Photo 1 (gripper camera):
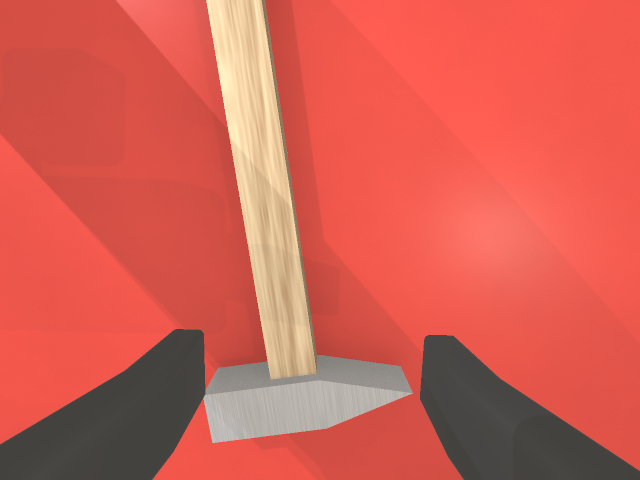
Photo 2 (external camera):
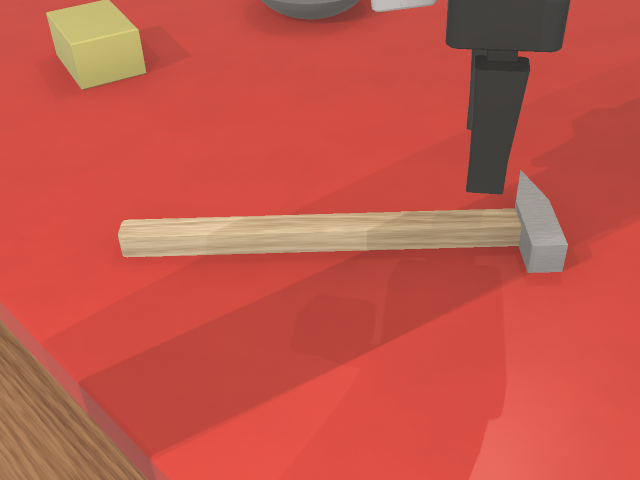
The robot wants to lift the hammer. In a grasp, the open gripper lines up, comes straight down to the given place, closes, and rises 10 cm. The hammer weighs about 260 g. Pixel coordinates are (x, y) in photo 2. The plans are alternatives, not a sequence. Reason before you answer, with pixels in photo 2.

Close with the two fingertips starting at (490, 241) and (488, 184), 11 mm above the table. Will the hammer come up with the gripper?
Way in: clear.
The fingers overlap it by 5 mm from their tips.
Width at the pads: 18 mm
Once gripped, the pads press on it head-on.
Weight: about 260 g
Center of mass: (498, 227), 5 mm horizontally from the middle of where it's gripped
The pads can hold that.
Answer: Yes

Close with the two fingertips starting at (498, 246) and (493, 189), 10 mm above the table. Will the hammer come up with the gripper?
Way in: clear.
The fingers overlap it by 6 mm from their tips.
Width at the pads: 20 mm
Once gripped, the pads press on it head-on.
Weight: about 260 g
Center of mass: (498, 227), 2 mm horizontally from the middle of where it's gripped
The pads can hold that.
Answer: Yes

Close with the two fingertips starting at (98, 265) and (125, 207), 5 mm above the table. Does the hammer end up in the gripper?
Way in: clear.
The fingers overlap it by 11 mm from their tips.
They meet a corner or a slope.
That's too steep for friction to hold.
Answer: No

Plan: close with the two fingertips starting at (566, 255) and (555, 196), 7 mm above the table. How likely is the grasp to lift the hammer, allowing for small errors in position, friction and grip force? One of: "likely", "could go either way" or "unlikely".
Way in: a finger hits the hammer at (553, 244).
Answer: unlikely

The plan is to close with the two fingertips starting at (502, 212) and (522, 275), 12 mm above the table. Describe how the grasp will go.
Way in: a finger hits the hammer at (518, 195).
Answer: A finger hits the hammer on the way in.
